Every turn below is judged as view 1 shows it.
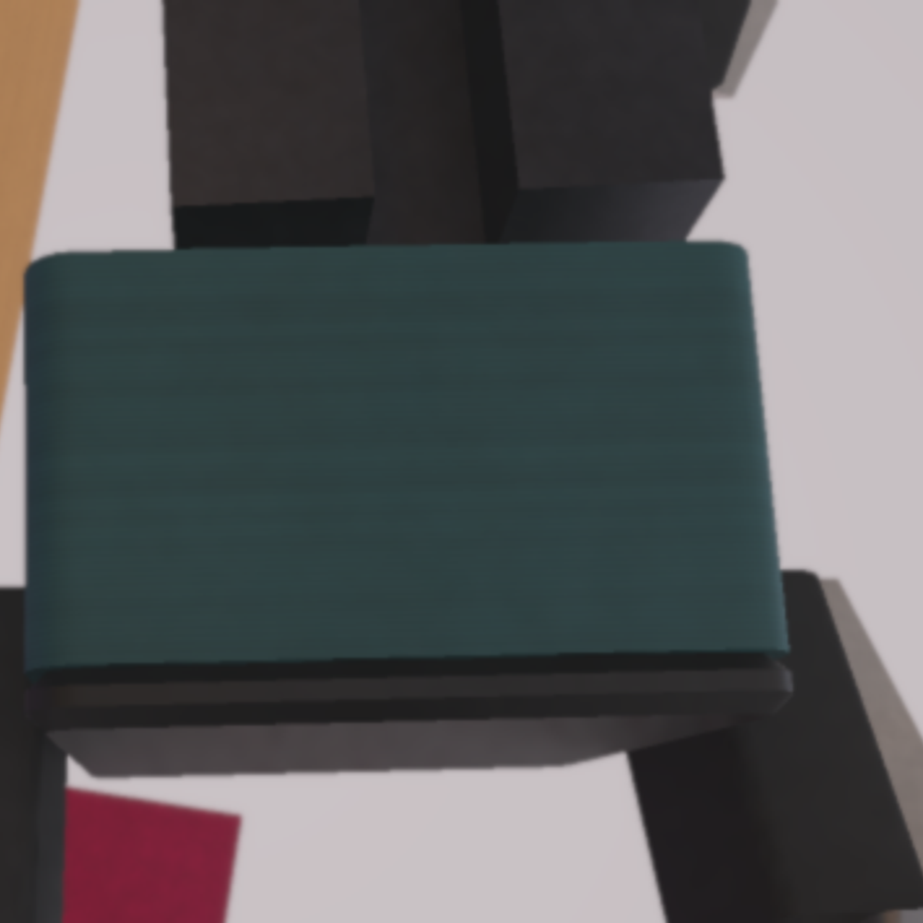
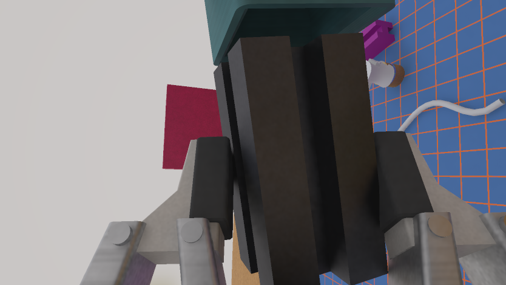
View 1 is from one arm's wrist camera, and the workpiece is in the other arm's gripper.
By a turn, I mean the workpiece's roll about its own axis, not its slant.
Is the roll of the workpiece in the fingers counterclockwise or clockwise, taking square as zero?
counterclockwise
